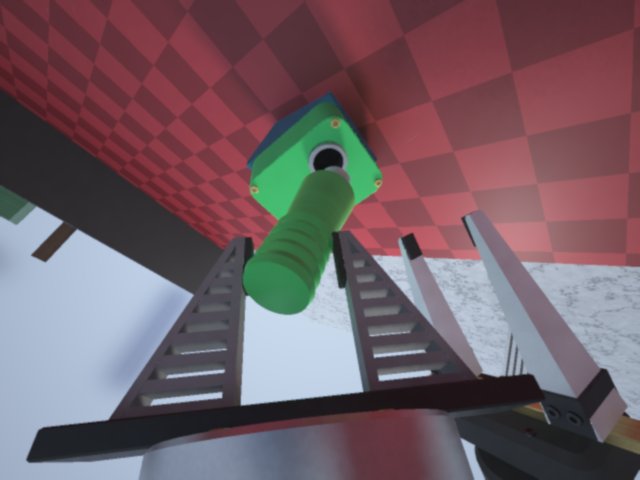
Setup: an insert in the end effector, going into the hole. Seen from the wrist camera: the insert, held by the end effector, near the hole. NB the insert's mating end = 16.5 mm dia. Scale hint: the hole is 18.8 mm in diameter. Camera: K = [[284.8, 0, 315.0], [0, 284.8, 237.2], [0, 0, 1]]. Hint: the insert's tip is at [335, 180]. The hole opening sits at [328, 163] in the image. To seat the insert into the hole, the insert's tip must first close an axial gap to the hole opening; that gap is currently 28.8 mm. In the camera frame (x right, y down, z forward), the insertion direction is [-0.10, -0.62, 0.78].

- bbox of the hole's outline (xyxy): [313, 148, 343, 177]
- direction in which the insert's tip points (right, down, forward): [0.27, -0.56, 0.79]
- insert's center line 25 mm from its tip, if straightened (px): [343, 206]
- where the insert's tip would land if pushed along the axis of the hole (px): [327, 158]
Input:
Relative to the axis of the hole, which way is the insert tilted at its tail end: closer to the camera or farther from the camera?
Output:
closer
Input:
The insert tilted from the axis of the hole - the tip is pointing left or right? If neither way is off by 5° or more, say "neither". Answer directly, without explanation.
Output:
right
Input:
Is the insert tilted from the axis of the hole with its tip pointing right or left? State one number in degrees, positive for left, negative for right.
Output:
-19
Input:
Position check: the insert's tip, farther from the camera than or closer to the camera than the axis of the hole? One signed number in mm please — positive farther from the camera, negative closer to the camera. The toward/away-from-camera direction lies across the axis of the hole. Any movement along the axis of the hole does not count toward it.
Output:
-2.7
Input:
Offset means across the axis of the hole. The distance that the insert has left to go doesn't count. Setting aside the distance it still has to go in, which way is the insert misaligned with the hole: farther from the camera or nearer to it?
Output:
Nearer
